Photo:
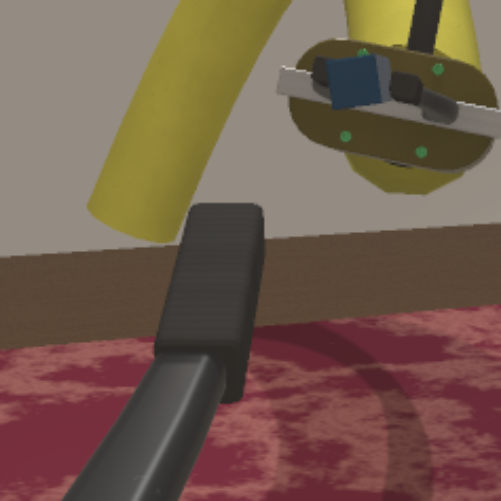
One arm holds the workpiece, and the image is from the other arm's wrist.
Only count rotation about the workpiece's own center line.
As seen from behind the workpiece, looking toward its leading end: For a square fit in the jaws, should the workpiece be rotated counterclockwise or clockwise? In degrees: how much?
counterclockwise, 19.5 deg
